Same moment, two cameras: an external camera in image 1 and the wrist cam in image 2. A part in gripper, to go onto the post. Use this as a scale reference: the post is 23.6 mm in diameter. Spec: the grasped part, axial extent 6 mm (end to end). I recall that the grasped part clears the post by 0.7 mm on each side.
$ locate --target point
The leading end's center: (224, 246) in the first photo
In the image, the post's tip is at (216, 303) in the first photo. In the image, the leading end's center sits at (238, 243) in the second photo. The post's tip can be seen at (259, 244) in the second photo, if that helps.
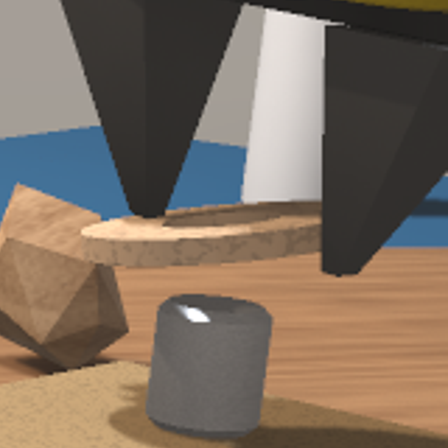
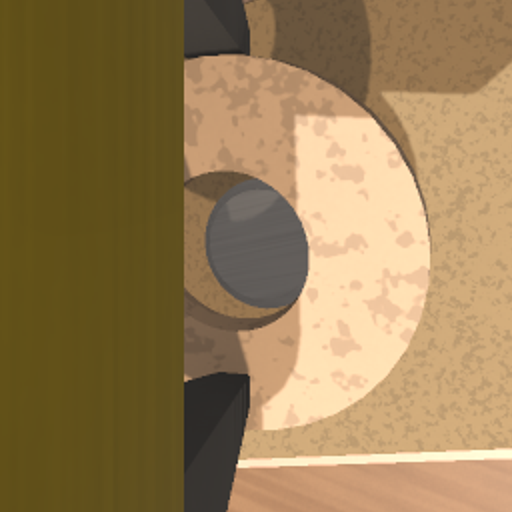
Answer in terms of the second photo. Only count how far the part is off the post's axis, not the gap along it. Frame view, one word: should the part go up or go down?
down

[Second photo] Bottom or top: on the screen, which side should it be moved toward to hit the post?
bottom

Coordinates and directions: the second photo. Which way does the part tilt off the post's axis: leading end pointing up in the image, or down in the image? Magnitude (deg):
Up, 10 degrees

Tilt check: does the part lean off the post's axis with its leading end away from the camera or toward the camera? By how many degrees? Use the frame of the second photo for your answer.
Away, 3 degrees

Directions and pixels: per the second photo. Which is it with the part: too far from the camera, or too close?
Too close to the camera, 1.8 mm.

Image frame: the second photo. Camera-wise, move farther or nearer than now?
Farther
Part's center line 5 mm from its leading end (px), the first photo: (222, 222)
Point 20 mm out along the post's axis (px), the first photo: (228, 209)
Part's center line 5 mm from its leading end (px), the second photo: (228, 252)
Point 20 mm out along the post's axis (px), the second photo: (209, 257)
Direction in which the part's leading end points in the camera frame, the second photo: [0.33, -0.21, 0.92]
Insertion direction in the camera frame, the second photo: [0.43, -0.05, 0.90]
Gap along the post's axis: 0.0126 m
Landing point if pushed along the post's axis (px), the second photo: (267, 236)
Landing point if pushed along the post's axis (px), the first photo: (216, 305)

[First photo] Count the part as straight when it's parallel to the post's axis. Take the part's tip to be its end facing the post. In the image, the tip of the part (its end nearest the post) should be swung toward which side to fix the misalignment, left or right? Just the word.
left

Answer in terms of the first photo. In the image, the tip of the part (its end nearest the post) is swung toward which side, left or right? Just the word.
right
